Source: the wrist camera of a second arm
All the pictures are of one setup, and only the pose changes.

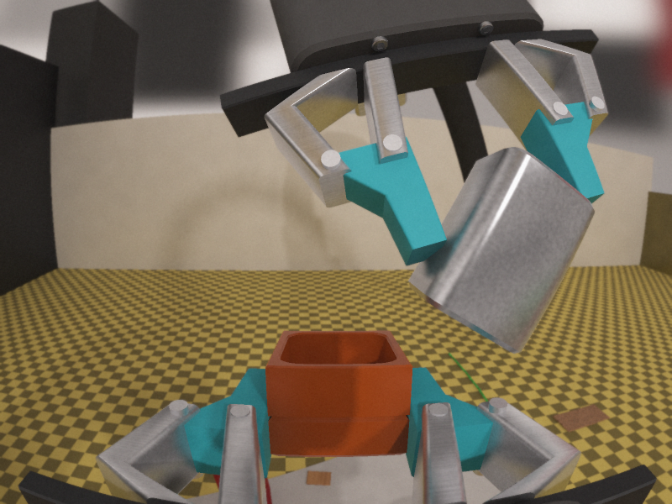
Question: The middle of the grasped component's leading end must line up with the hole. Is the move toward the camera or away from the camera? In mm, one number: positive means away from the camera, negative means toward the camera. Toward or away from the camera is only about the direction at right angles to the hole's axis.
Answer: +5
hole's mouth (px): (337, 345)

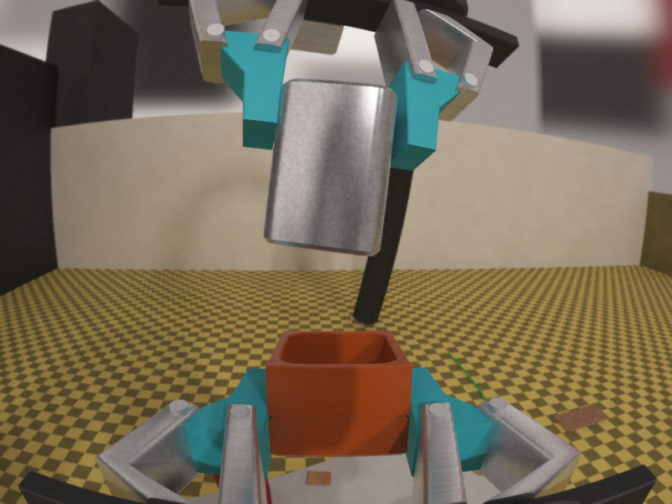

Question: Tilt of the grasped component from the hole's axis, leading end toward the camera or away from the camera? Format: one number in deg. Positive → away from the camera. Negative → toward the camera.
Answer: +4

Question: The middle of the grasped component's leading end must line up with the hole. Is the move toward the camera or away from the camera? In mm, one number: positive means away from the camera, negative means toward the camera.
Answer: -1
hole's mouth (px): (337, 345)

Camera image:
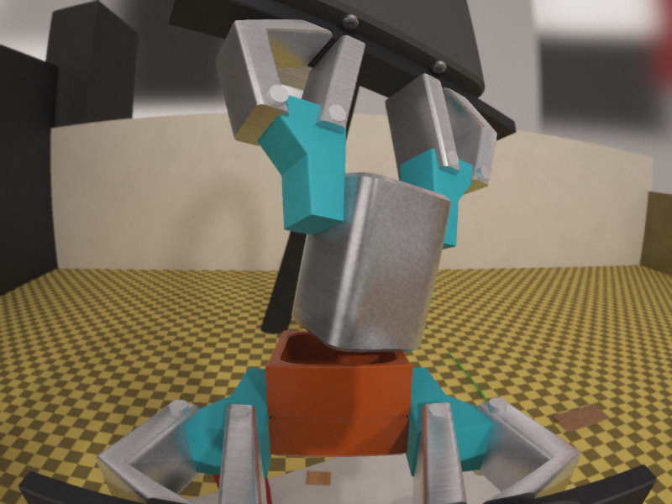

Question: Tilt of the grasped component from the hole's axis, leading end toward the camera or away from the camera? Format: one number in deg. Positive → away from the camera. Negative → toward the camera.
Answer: +1

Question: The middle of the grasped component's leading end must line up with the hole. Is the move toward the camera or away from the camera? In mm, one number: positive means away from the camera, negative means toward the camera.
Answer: 0
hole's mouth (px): (337, 345)

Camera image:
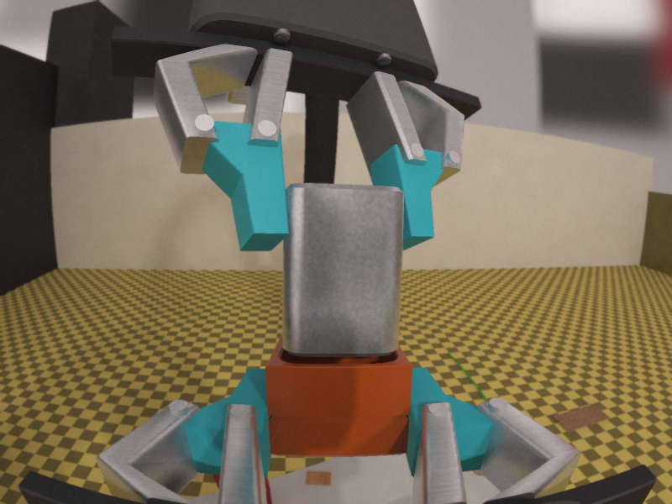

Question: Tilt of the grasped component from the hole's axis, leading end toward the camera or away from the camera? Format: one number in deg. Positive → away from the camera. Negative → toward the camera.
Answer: +1

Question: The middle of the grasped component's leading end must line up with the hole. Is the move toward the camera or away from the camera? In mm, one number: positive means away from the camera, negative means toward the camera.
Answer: 0
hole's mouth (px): (337, 345)

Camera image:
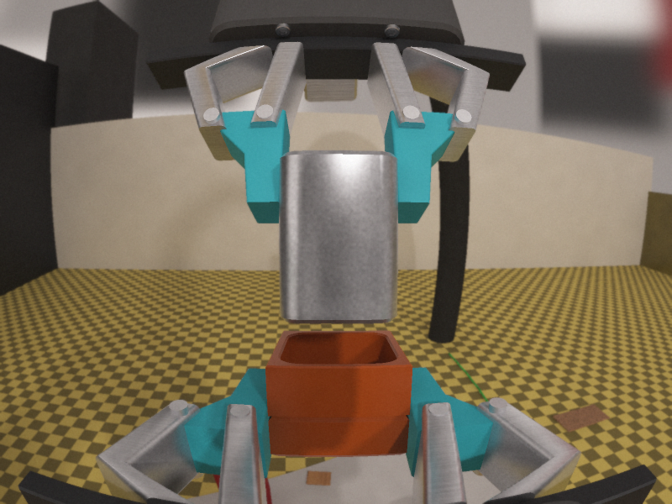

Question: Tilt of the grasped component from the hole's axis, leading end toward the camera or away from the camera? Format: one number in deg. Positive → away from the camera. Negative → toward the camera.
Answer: 0

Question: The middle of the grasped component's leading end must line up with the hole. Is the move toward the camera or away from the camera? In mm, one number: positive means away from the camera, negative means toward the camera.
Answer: 0
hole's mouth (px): (337, 345)

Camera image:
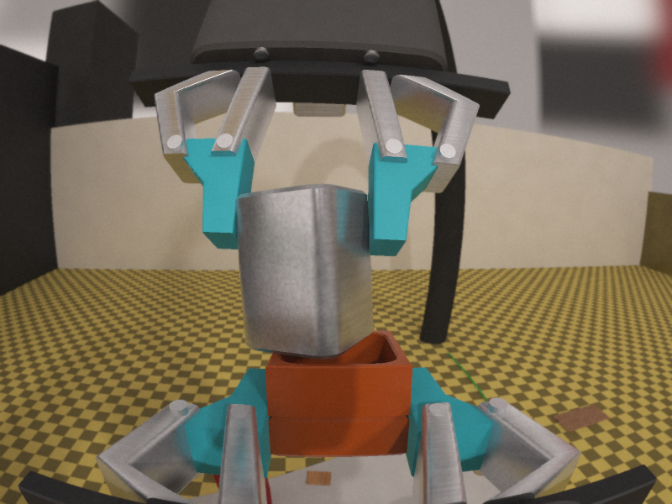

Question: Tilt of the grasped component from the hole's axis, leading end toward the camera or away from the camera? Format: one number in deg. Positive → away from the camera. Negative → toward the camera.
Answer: 0

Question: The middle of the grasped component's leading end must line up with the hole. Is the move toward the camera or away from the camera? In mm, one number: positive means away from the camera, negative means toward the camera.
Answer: -1
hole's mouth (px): (337, 345)

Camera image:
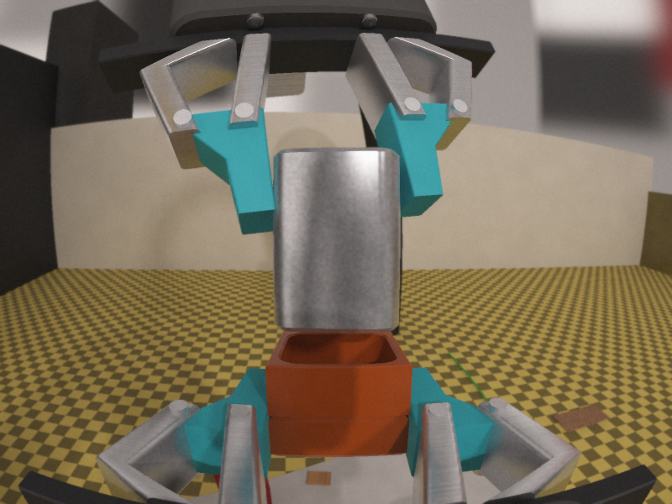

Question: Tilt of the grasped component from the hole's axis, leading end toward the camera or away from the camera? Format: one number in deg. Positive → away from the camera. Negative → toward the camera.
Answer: 0

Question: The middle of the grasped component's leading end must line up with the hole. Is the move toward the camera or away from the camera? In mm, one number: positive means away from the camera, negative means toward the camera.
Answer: +6
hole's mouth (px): (337, 345)

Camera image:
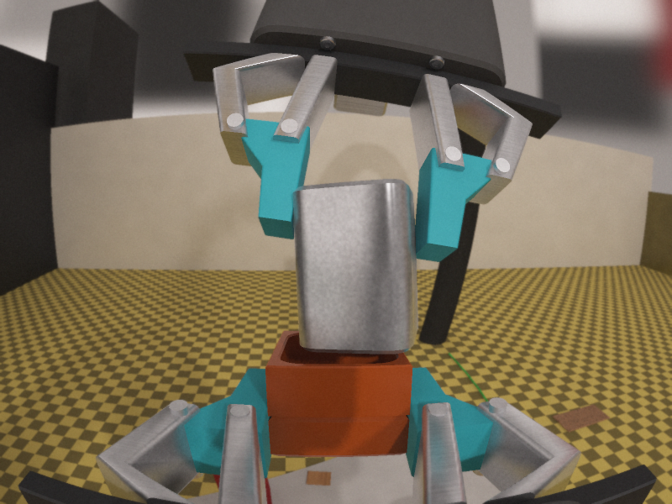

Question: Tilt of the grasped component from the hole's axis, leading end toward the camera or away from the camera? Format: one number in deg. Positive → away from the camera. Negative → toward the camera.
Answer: -1

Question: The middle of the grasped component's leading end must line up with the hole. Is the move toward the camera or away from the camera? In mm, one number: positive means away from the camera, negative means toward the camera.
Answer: 0
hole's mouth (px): (337, 345)
